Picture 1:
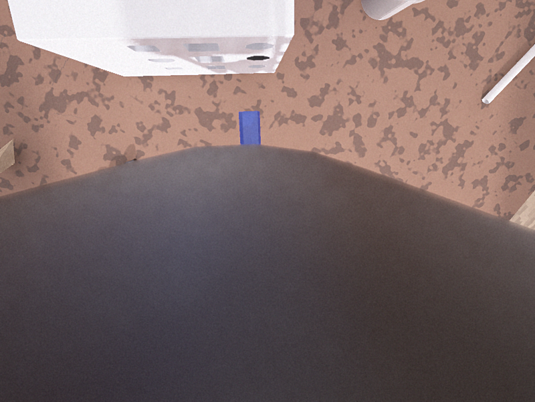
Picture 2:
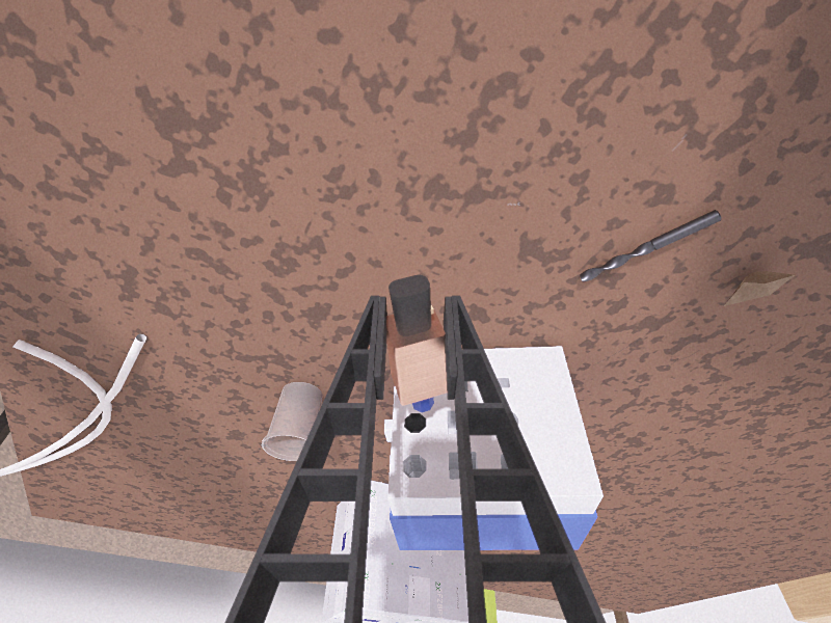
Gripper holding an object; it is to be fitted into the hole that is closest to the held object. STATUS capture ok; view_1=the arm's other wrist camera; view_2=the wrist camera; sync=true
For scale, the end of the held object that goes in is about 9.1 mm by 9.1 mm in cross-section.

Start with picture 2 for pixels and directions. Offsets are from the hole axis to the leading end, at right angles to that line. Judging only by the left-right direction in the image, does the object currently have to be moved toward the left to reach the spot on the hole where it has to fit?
Yes
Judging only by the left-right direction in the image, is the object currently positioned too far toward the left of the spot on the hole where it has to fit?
No
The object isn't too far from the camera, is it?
No, it isn't.
